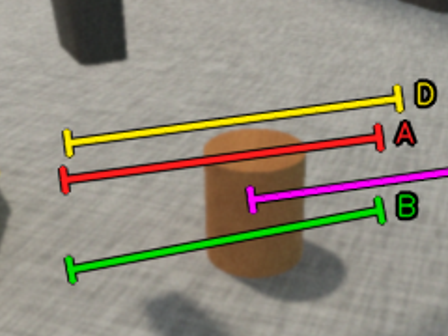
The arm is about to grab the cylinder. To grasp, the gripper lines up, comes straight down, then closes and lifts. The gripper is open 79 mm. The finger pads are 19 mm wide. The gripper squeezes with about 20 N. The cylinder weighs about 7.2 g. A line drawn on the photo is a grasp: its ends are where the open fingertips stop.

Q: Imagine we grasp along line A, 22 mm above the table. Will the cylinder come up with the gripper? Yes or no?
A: Yes
